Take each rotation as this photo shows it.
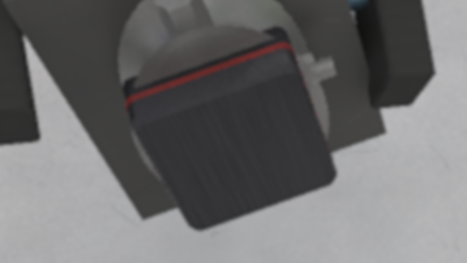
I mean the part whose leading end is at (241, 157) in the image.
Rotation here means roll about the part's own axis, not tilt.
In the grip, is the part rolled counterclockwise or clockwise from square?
Counterclockwise
